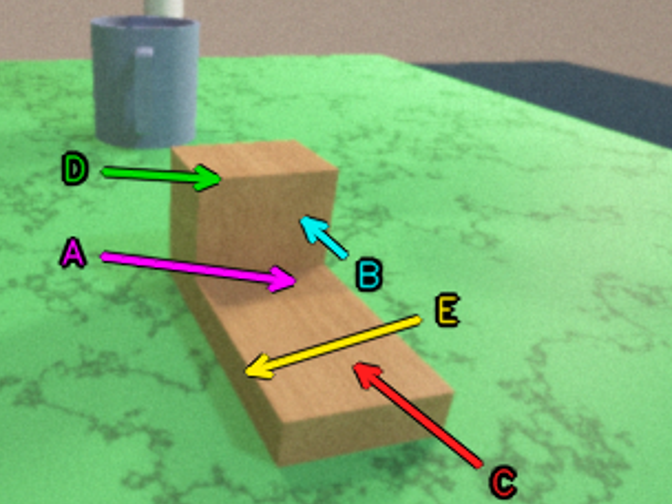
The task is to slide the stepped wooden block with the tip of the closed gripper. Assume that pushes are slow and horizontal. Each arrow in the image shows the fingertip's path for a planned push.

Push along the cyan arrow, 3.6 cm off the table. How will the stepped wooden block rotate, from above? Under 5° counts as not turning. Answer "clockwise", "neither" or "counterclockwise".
counterclockwise
